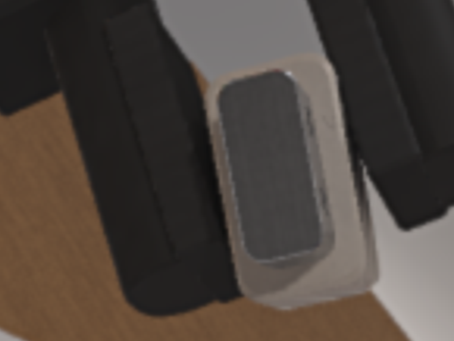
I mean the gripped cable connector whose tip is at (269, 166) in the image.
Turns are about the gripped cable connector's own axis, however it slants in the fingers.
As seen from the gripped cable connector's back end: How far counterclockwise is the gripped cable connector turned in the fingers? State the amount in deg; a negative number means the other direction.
9

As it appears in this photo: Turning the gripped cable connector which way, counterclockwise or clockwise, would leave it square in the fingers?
counterclockwise
